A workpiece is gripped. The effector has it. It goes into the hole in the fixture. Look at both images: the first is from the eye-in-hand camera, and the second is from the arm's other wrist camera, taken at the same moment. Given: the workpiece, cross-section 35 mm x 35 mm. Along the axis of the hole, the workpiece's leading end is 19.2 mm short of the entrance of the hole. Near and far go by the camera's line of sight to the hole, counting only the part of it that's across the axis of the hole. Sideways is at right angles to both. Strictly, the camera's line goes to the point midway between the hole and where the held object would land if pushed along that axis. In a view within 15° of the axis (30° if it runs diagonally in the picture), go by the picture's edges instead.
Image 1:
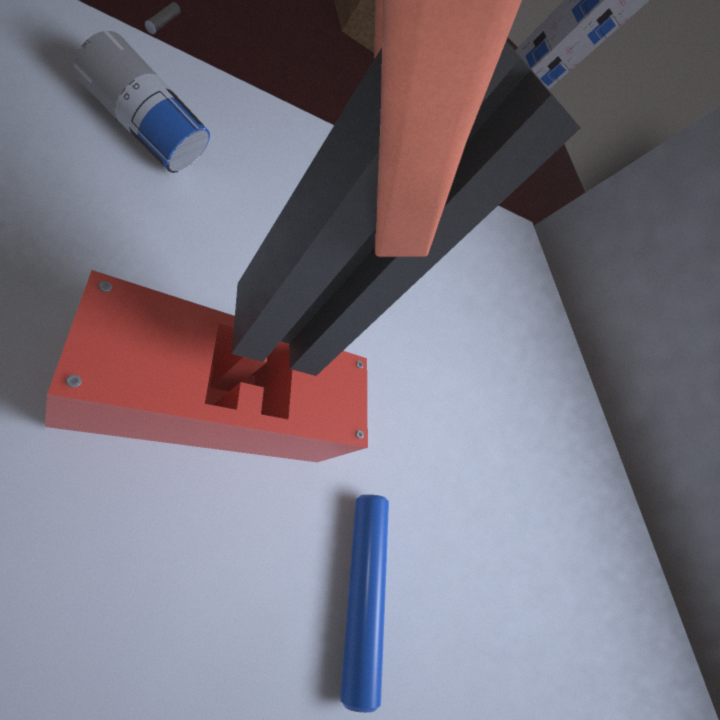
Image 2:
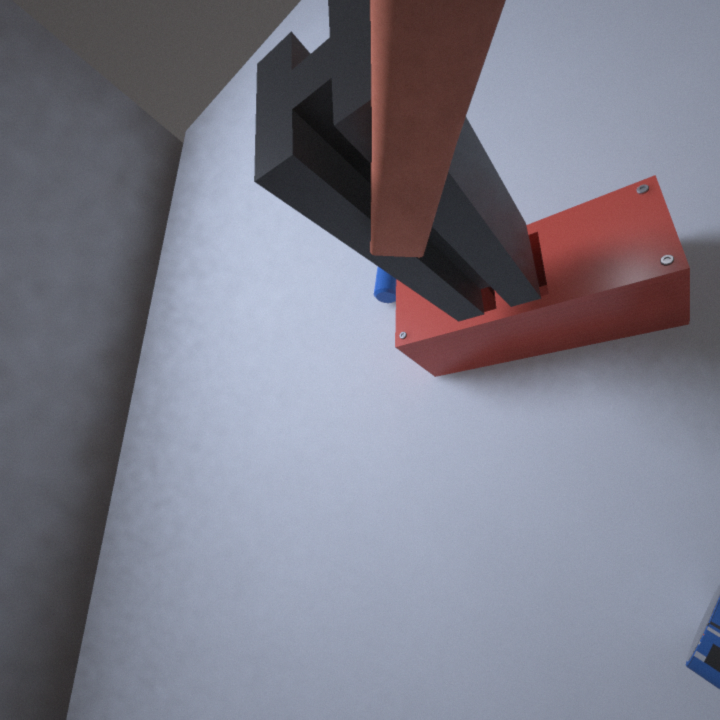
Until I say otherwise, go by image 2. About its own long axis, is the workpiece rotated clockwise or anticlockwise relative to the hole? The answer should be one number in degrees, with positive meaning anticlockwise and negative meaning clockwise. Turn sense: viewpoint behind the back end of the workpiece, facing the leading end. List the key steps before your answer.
Across its leading end, its midline runs from [453, 286] to [533, 259]
Matched to the hole, that would run from [453, 286] to [533, 259]
So it's rolled about 0°
Final answer: 0
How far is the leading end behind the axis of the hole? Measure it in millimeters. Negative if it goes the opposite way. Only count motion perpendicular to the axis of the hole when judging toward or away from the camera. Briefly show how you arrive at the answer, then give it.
Image 2: leading end at [491, 273], hole at [503, 274]
Image 1: leading end at [276, 329], hole at [254, 371]
Let g be the gap along the axis, d the offset away from image 2's camera, and s the offset to the right in image 2
s ≈ -4.3 mm
In image 2 it looks 3.1 mm out along the axis: 0.62 g + 0.78 d + 0.01 s = 3.1
In image 1 it looks 17.7 mm out along the axis: 0.5 g - 0.43 d - 0.75 s = 17.7
Solving: g = 19.3 mm, d = -11.3 mm
Final answer: -11.3
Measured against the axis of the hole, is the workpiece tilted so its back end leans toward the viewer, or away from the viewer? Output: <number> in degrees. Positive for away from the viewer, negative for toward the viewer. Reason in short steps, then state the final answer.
If it were straight, the workpiece would be seen about 40° from end-on
It's seen about 30° from end-on
Its back end leans 40 - 30 = 10° toward the viewer, so its leading end points away from the viewer
Final answer: -10
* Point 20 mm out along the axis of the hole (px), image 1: [274, 355]
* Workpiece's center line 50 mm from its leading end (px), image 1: [345, 244]
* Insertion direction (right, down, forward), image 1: [-0.60, 0.34, 0.73]
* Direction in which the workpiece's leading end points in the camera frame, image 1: [-0.58, 0.51, 0.64]
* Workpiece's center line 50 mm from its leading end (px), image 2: [442, 219]
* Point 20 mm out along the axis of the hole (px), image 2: [488, 250]
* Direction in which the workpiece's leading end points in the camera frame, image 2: [0.59, 0.20, 0.78]
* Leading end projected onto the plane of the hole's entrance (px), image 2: [505, 295]
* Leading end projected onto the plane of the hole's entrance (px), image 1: [257, 346]
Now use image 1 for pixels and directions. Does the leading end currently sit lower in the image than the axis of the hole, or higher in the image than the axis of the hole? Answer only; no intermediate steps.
Higher
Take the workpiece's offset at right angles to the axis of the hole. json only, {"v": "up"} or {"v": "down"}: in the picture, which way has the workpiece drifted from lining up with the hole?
{"v": "up"}
